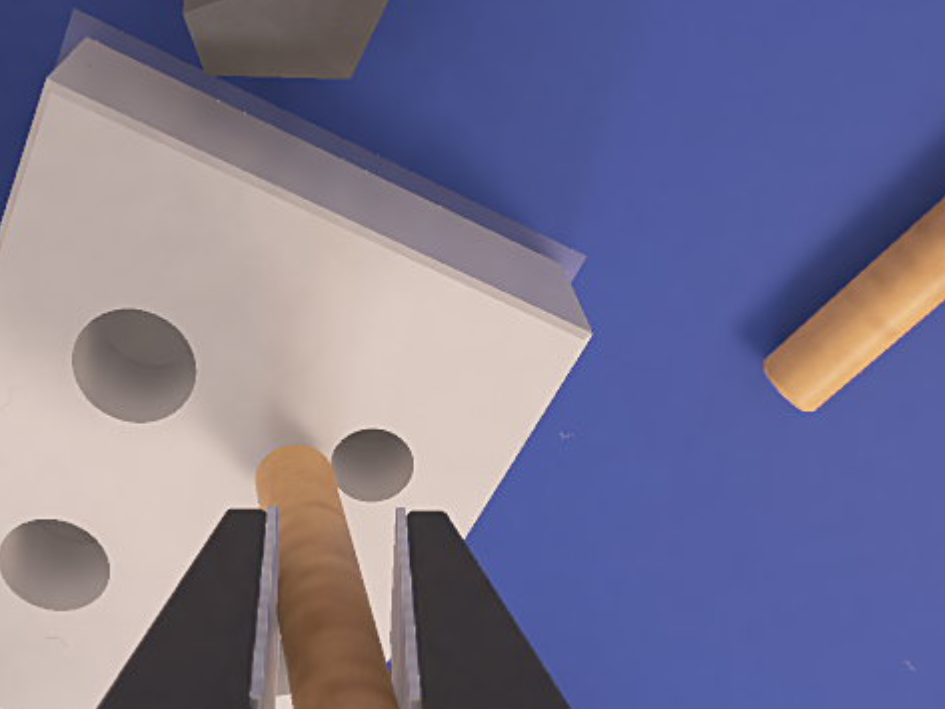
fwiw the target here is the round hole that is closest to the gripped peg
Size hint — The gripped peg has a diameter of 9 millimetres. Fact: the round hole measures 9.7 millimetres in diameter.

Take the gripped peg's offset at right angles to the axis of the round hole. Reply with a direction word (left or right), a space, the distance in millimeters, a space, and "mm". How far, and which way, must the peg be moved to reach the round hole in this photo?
right 9.0 mm
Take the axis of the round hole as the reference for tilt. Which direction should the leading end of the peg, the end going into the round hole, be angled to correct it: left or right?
right
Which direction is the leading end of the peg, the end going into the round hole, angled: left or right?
left
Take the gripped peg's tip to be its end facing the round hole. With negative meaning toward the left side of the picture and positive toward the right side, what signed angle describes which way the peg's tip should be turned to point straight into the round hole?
+8°
